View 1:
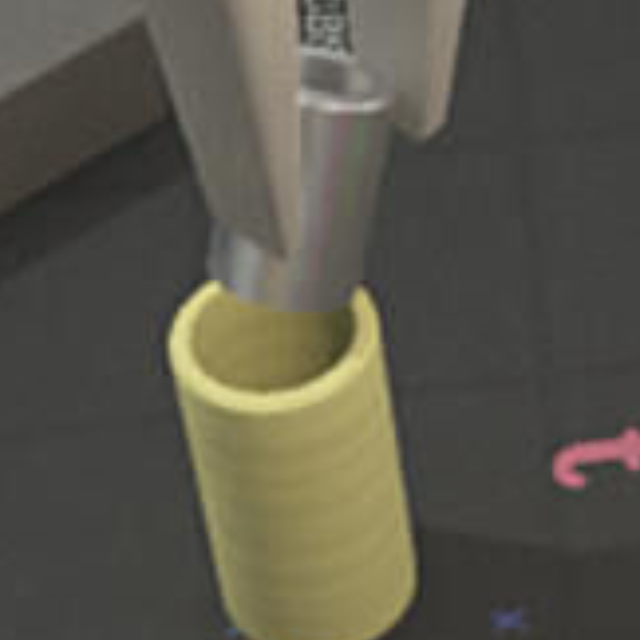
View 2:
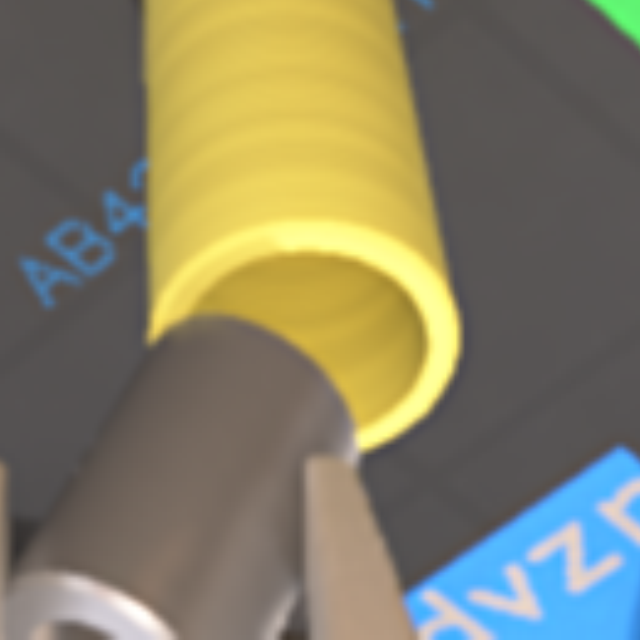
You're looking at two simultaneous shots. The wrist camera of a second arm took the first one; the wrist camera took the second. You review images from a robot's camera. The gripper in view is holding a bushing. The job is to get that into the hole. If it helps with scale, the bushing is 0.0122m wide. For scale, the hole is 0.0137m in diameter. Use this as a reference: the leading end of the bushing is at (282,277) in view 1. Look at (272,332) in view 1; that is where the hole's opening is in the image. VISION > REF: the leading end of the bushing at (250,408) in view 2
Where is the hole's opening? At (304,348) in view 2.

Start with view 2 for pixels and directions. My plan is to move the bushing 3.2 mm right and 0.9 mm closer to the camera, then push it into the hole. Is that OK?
No. Swing the bushing's back end 26.6 degrees right, pivoting on its leading end. Then make that move, and guide it straight in.
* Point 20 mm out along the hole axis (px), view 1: (237,147)
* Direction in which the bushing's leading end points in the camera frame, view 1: [-0.19, 0.83, 0.52]
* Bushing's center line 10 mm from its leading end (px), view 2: (170,558)
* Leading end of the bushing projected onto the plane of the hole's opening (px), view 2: (247,366)
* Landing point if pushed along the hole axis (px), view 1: (287,303)
